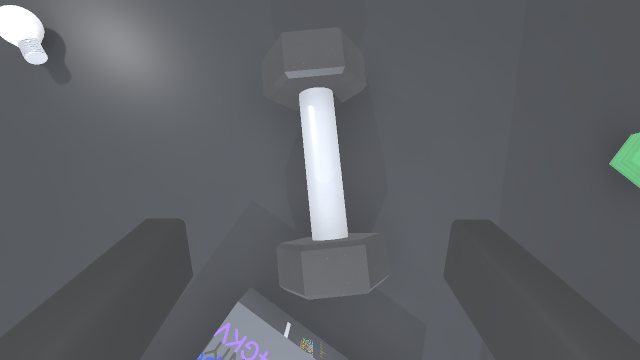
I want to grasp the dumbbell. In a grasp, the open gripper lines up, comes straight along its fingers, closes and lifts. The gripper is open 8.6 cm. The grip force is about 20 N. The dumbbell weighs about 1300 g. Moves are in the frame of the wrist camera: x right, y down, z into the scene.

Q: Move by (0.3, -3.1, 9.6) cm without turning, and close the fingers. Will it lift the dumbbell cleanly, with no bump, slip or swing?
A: No

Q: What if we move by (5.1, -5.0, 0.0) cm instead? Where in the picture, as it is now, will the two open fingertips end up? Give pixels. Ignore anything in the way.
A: (342, 99) and (595, 100)

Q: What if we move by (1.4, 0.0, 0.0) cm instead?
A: (232, 247) and (485, 248)
